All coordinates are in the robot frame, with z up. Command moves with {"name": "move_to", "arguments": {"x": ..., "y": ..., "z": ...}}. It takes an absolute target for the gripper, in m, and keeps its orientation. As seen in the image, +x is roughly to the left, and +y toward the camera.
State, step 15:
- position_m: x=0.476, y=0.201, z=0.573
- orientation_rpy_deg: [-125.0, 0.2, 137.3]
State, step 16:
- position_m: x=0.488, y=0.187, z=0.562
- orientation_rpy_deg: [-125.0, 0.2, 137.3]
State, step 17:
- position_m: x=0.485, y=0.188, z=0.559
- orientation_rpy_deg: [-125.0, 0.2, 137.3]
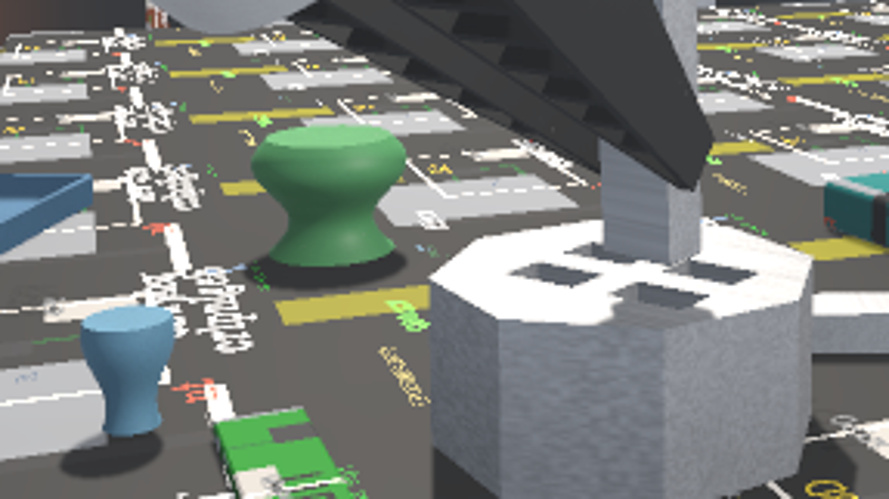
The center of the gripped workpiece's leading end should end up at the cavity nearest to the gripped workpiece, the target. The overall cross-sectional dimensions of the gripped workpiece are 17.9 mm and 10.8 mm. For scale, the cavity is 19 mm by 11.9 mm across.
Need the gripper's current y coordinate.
0.188 m
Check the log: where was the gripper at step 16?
x=0.488, y=0.187, z=0.562
